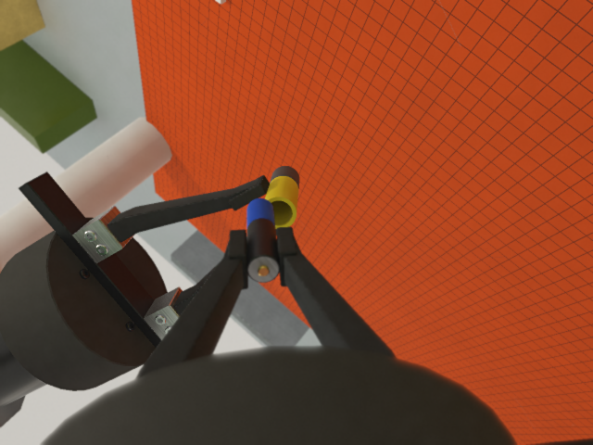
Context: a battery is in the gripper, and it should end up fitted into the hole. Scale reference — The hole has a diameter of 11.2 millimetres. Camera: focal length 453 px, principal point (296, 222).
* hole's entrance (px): (279, 213)
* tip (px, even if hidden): (260, 209)
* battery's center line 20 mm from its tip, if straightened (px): (254, 230)
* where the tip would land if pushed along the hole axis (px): (261, 205)

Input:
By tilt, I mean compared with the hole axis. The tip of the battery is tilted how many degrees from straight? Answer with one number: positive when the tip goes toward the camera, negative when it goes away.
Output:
+2°

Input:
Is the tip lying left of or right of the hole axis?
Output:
left

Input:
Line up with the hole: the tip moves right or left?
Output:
right

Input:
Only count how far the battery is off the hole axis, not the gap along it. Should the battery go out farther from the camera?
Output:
Yes

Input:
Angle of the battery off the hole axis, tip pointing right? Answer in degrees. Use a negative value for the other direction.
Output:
-8

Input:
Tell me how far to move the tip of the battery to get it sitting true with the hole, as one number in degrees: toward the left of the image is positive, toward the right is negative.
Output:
-8°
